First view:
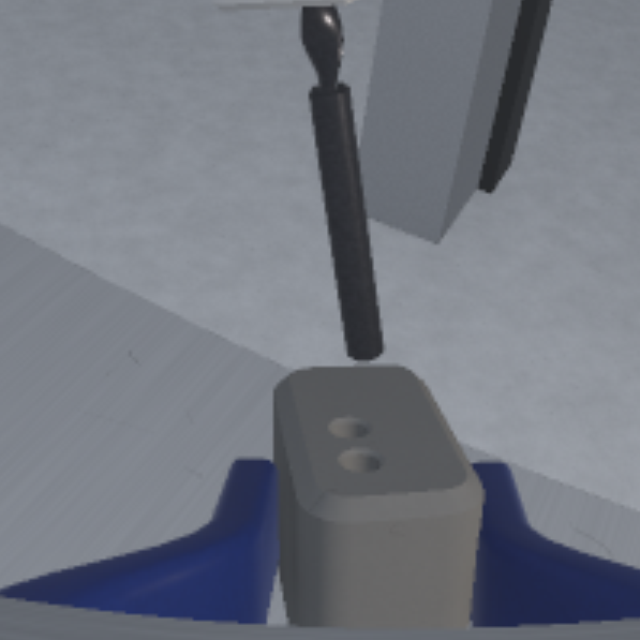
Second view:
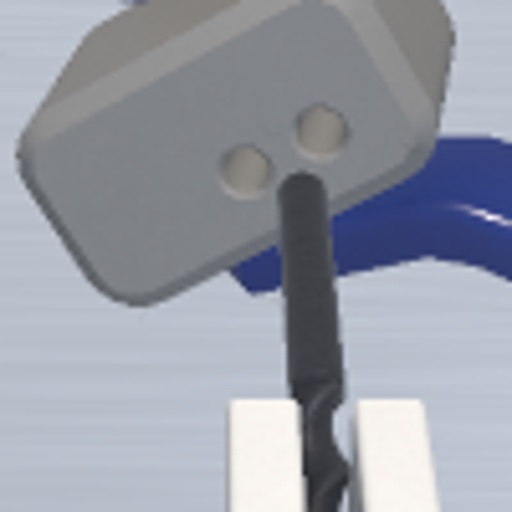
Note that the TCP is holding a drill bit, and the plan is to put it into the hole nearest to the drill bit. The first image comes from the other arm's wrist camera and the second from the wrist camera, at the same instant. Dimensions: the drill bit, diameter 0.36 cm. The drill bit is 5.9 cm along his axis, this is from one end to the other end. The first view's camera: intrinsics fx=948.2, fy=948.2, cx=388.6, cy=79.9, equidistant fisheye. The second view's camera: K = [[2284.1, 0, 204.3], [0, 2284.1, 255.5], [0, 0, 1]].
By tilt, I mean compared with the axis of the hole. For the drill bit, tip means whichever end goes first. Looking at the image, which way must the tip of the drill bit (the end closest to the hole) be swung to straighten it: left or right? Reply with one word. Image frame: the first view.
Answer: left

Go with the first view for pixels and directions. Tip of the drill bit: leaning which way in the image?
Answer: Right

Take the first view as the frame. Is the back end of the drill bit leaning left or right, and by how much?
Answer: Left, 9.2°

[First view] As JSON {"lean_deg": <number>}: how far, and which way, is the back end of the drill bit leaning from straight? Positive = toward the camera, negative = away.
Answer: {"lean_deg": 6.2}

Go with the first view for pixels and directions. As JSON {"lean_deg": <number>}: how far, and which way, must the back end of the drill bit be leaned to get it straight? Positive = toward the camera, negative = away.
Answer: {"lean_deg": -6.2}

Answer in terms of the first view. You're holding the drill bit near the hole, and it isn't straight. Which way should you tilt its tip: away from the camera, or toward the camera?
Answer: toward
